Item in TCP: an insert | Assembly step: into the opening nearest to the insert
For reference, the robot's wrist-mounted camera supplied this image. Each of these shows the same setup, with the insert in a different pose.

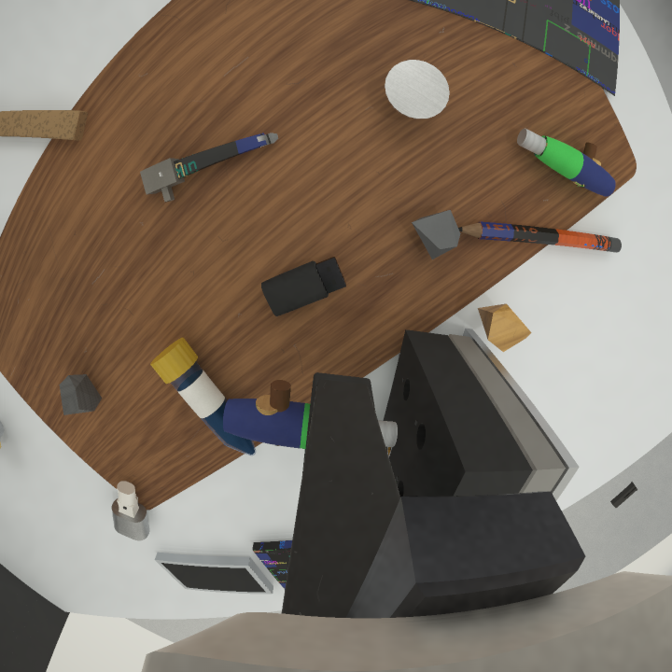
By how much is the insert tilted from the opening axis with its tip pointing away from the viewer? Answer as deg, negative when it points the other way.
0

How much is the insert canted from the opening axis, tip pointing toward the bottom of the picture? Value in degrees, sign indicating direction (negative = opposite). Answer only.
0

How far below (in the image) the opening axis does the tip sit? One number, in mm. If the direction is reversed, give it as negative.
0

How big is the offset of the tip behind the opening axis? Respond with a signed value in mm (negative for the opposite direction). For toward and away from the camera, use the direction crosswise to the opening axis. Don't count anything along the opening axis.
0

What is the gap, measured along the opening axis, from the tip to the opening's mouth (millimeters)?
10 mm

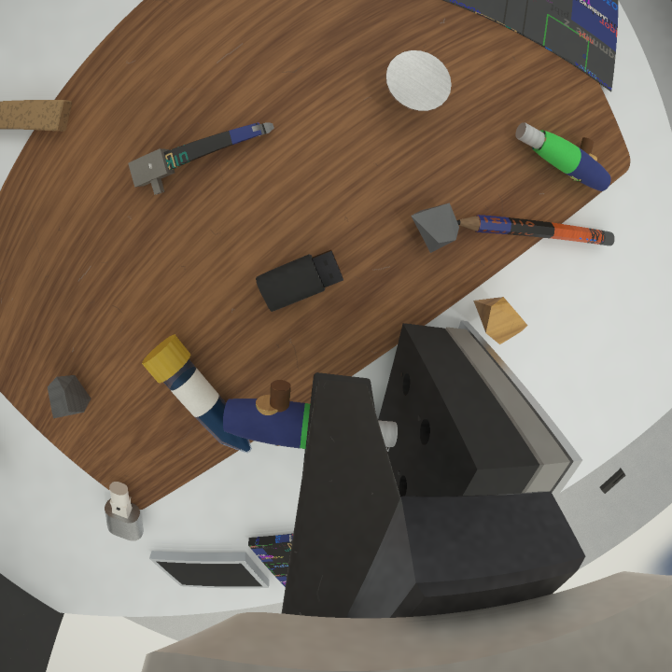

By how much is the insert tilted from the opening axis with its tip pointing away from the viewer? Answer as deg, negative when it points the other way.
-3

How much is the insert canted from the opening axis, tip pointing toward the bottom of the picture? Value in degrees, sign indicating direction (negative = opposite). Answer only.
2

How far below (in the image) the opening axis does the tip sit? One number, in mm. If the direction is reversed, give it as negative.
1

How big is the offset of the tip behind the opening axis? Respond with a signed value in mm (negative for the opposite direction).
1

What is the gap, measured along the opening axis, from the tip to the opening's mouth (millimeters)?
11 mm

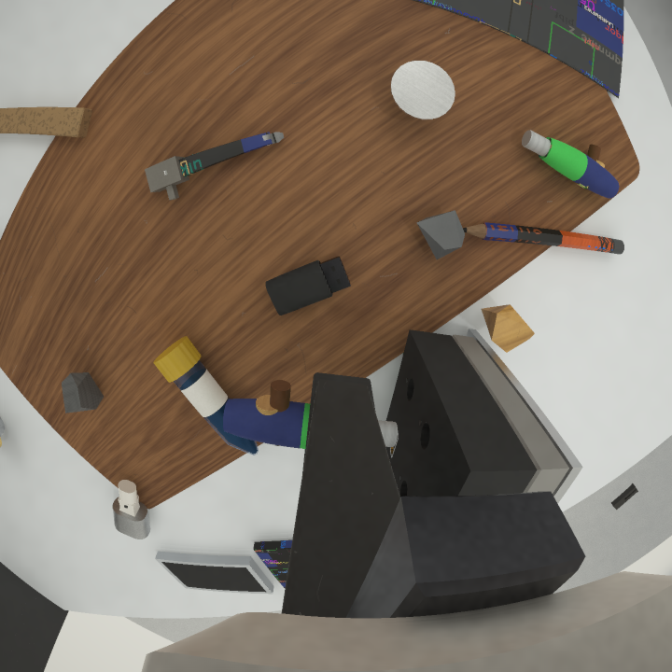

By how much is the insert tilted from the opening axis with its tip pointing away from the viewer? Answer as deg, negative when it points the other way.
0

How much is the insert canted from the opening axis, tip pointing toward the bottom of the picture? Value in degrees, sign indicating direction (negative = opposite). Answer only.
0

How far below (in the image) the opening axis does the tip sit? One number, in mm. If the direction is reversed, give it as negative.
0

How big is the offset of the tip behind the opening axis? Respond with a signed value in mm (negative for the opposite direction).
0

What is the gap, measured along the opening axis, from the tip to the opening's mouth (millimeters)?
11 mm

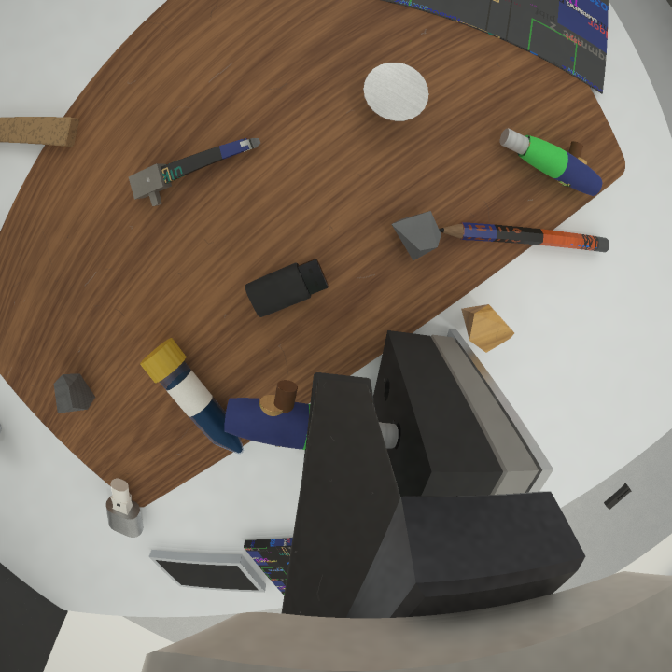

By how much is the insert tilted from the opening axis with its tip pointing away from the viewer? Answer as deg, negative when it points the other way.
7

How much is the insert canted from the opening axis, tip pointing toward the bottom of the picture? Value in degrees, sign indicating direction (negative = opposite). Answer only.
1

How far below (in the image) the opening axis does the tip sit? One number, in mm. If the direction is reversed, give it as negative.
0

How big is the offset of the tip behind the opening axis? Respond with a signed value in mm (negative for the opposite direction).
0

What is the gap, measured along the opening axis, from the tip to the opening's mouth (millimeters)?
1 mm
